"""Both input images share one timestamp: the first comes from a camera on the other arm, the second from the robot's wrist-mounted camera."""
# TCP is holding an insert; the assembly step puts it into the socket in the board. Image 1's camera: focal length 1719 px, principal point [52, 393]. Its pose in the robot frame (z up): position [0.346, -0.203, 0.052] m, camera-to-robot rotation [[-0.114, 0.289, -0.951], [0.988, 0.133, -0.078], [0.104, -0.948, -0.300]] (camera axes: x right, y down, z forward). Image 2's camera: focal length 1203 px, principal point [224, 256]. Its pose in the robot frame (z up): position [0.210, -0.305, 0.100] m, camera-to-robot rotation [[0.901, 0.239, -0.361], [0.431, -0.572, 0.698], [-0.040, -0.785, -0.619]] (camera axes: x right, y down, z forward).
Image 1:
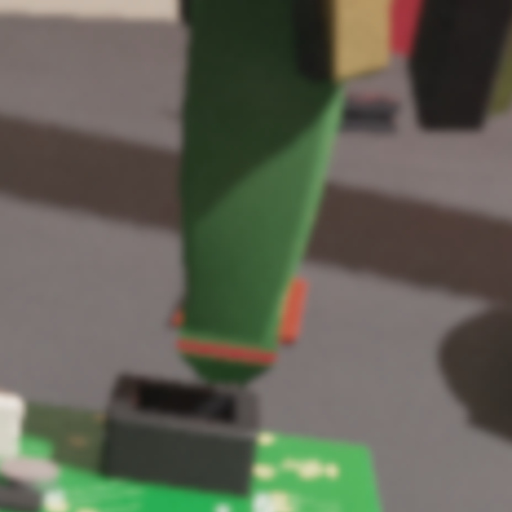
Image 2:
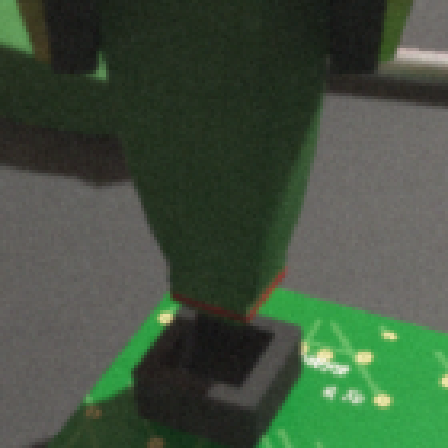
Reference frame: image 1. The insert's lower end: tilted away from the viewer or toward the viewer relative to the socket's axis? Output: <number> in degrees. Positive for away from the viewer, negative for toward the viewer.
0.0
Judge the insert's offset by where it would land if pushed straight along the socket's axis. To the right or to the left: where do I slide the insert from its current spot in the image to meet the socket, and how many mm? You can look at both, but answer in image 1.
To the left, 4.0 mm
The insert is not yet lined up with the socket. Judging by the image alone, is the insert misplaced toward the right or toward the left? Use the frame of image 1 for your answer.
Toward the right
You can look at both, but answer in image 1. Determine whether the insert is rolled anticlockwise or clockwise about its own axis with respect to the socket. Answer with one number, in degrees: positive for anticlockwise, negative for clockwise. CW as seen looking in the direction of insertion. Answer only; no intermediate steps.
-2.8
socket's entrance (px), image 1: [185, 402]
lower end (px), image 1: [224, 379]
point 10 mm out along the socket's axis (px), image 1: [196, 319]
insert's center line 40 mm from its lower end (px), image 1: [273, 27]
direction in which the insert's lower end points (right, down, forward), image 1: [-0.10, 0.95, 0.30]
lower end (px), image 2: [230, 310]
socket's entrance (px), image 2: [218, 348]
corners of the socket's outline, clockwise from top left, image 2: [198, 310], [277, 332], [240, 389], [158, 364]
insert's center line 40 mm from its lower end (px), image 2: [216, 37]
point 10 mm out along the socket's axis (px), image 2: [215, 289]
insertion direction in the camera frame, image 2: [0.04, 0.78, 0.62]
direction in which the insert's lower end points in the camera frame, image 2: [0.04, 0.78, 0.62]
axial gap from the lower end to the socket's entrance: 3.3 mm
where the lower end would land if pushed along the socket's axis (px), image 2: [231, 329]
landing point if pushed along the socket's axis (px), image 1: [220, 406]
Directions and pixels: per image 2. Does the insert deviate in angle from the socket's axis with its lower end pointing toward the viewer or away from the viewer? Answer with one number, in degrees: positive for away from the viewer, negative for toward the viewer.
0.0
